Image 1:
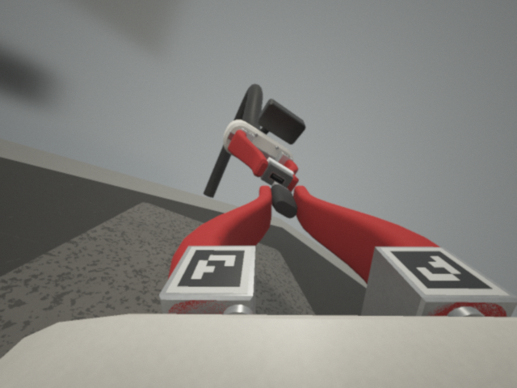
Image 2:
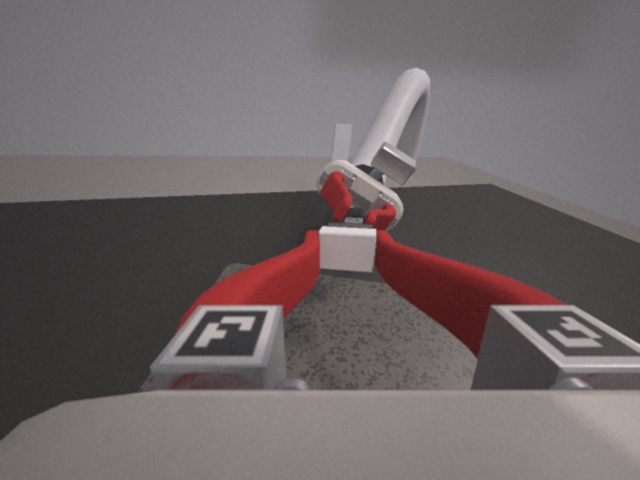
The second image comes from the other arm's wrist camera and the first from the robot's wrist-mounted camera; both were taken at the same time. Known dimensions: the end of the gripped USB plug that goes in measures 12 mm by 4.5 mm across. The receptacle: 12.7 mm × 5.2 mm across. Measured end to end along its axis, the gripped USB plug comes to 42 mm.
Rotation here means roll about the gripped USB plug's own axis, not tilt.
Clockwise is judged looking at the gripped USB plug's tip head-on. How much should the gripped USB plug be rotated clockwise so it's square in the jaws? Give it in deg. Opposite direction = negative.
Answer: 31.2
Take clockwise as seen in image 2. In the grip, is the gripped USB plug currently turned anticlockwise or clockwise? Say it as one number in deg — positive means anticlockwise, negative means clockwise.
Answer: 31.2
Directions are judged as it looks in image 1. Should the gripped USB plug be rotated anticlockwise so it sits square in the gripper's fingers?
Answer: Yes
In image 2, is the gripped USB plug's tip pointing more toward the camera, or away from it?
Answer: Toward
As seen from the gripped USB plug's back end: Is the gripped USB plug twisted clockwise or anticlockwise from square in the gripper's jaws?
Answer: Clockwise
